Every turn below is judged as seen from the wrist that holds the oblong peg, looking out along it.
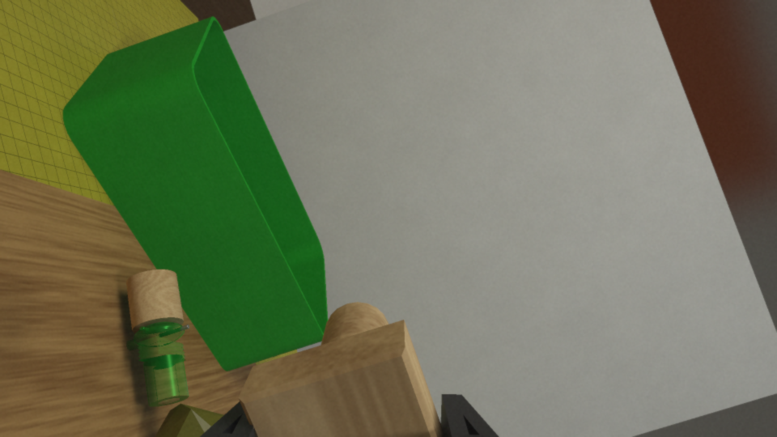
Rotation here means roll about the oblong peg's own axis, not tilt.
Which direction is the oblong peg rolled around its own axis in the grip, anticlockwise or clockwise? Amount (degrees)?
Anticlockwise, 19°
